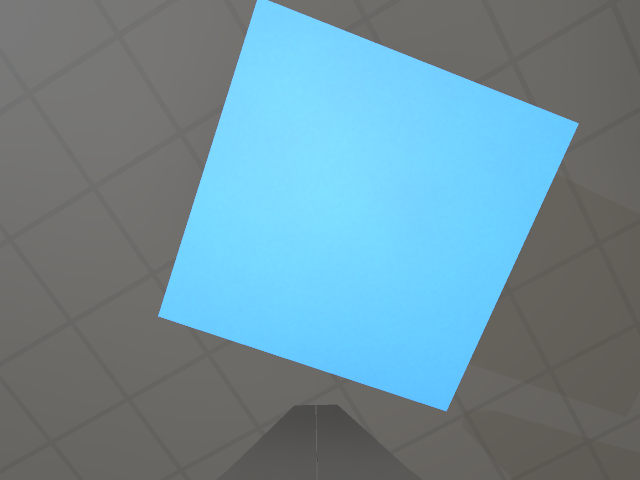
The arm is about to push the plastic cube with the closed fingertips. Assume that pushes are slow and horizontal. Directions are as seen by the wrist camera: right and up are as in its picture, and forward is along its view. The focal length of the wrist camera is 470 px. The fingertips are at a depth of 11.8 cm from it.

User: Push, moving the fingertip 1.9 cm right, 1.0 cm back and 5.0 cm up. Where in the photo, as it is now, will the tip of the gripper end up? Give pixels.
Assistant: (398, 210)

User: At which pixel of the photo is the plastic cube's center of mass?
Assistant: (348, 202)

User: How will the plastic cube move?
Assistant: It slides, and turns counterclockwise by about 25° (seen from above).

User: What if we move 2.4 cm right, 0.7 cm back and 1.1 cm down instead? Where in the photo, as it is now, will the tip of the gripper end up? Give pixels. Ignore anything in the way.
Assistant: (417, 470)

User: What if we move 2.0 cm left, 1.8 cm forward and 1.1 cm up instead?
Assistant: (248, 351)

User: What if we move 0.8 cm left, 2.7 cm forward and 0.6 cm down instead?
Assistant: (290, 401)

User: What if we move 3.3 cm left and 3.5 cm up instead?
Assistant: (185, 274)

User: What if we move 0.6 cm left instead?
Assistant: (290, 413)
